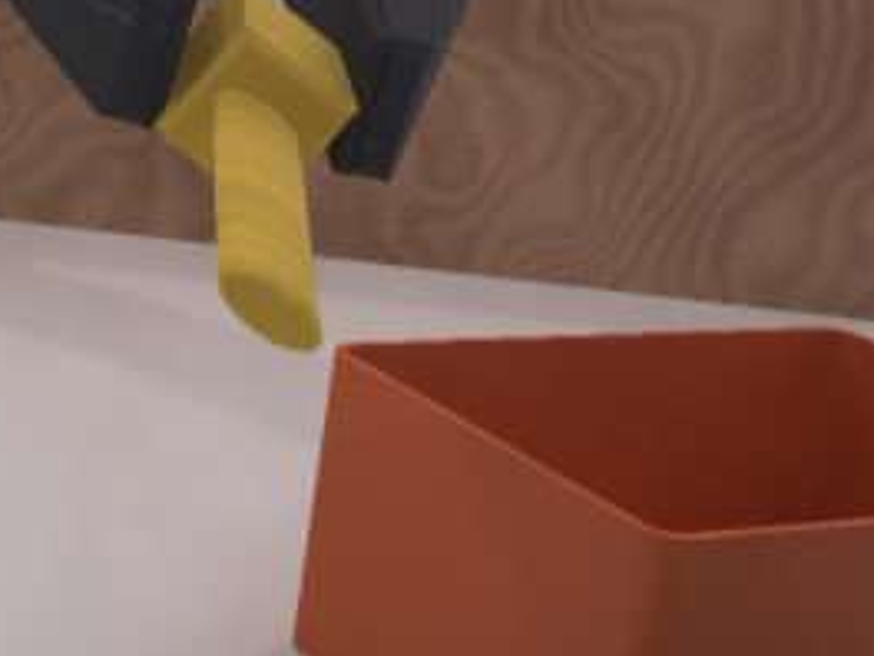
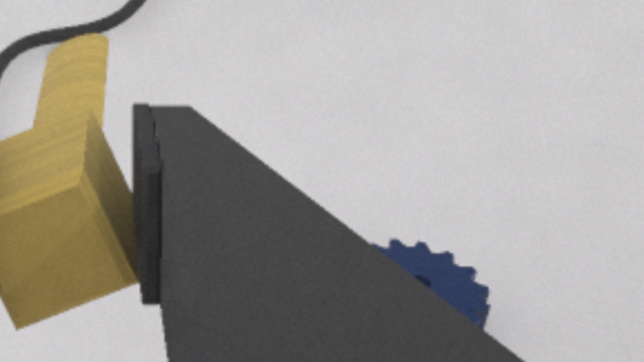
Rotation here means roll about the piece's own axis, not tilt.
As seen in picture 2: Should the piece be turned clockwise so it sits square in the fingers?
yes
